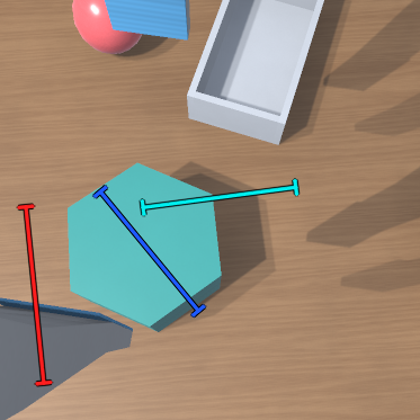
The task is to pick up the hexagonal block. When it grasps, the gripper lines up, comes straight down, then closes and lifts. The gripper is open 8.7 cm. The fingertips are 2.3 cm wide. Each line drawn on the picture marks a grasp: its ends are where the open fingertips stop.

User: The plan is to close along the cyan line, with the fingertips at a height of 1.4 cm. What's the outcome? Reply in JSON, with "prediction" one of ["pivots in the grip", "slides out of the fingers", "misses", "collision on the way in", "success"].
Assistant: {"prediction": "collision on the way in"}
